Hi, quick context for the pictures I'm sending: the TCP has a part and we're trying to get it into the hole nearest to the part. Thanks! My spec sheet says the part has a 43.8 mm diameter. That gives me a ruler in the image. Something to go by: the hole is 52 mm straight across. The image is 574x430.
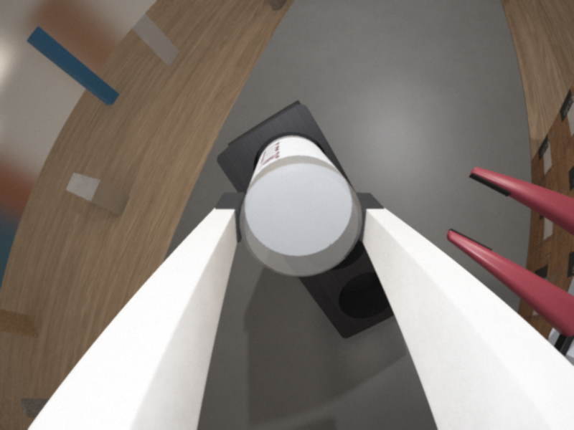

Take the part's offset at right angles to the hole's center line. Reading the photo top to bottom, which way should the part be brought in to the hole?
Toward the bottom
